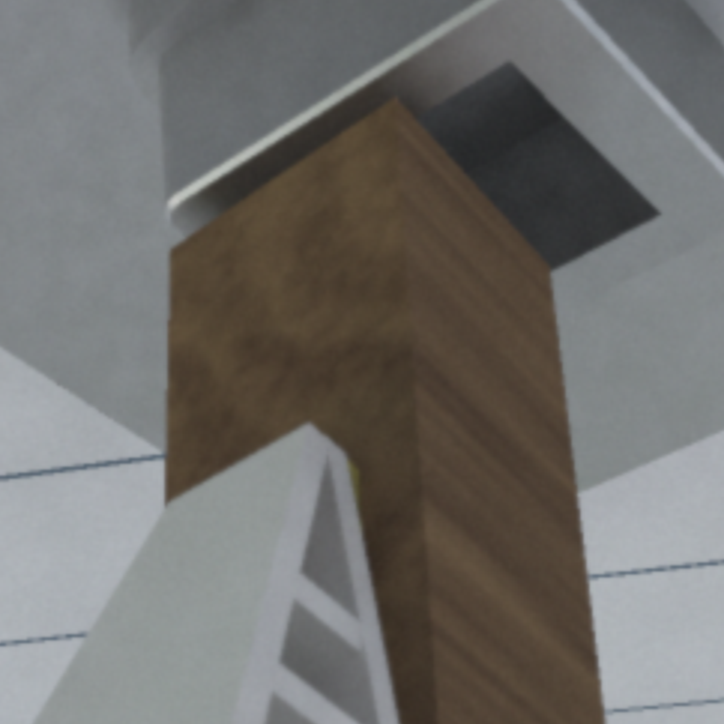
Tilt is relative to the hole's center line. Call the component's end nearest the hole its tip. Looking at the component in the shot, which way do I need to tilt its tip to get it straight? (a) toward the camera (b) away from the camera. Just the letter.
a

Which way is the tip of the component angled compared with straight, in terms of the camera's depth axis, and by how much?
Away from the camera, 9°

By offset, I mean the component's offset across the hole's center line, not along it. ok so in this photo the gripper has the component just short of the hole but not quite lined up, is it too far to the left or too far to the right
too far to the left
